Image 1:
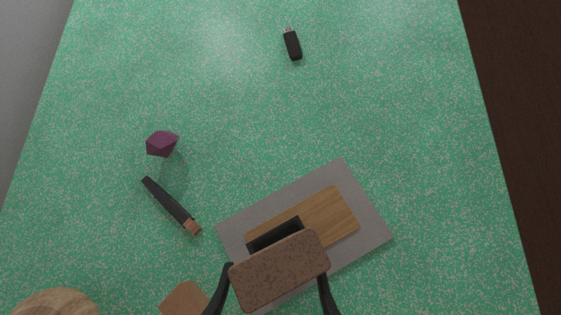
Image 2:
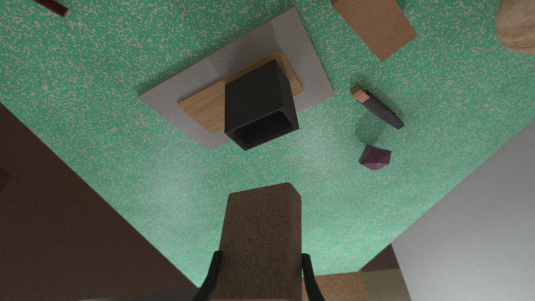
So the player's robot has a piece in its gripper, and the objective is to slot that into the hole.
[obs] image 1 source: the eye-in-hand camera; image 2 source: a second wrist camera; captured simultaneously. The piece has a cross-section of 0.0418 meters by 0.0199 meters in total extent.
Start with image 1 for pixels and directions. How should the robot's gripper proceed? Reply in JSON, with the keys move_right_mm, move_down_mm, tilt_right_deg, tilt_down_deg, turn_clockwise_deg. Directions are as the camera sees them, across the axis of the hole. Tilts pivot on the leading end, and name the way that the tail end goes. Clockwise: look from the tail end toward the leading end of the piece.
{"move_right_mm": -3.2, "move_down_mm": -11.9, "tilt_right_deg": -9, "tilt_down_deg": -2, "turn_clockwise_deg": -2}

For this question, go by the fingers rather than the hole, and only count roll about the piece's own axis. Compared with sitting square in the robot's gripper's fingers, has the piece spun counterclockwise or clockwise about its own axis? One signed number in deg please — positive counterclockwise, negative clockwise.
+28
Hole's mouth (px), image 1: (279, 245)
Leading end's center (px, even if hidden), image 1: (274, 261)
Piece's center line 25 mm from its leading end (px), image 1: (276, 263)
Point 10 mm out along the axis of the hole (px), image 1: (278, 244)
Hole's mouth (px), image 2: (262, 130)
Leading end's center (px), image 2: (264, 195)
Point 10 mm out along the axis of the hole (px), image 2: (263, 140)
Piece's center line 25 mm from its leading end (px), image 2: (260, 235)
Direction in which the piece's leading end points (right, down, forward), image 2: [0.07, -0.78, 0.63]
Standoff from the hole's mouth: 62 mm
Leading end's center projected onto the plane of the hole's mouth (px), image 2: (257, 120)
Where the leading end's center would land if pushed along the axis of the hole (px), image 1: (283, 260)

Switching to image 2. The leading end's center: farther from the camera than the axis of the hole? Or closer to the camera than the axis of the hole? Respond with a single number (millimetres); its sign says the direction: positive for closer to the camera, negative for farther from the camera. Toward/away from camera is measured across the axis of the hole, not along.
+12

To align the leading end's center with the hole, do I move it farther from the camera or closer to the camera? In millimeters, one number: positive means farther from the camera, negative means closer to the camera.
+12

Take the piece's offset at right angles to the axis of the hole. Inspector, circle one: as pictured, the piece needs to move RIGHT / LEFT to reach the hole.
Right
